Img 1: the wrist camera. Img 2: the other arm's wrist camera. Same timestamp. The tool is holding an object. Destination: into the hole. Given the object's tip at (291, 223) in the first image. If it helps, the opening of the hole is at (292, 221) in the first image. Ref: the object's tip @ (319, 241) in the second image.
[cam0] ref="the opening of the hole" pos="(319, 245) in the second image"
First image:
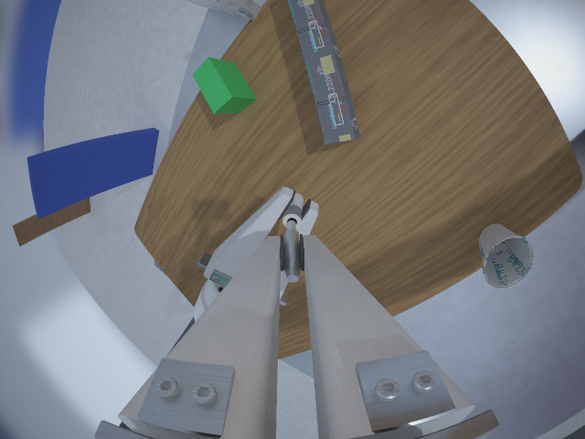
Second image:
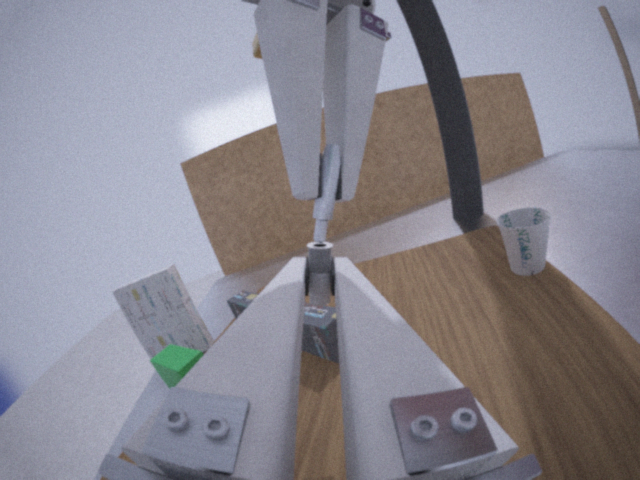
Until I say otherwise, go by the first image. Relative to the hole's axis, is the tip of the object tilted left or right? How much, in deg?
Left, 7°

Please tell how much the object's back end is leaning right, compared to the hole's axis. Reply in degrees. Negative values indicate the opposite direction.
7

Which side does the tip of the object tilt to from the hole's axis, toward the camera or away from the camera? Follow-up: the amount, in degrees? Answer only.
Toward, 2°

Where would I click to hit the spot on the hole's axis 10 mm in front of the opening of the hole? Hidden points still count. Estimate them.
(290, 231)

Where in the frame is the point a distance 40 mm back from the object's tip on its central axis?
(292, 273)

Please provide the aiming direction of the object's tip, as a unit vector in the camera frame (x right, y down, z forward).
[-0.02, -0.60, 0.80]

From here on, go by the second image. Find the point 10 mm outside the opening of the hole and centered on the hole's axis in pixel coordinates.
(319, 223)

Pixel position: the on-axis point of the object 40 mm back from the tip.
(331, 153)

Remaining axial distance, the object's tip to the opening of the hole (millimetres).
1.7 mm

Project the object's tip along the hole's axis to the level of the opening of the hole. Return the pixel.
(319, 245)

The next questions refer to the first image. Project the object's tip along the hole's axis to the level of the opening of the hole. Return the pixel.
(291, 221)
